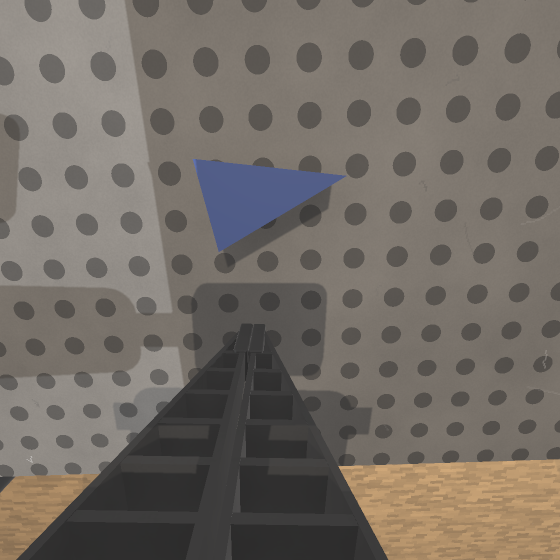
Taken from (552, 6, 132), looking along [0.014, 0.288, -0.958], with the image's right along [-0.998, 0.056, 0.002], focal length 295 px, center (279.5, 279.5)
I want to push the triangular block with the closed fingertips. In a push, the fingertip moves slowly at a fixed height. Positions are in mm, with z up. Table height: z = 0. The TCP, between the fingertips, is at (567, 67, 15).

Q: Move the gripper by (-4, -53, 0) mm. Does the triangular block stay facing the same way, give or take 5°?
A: No
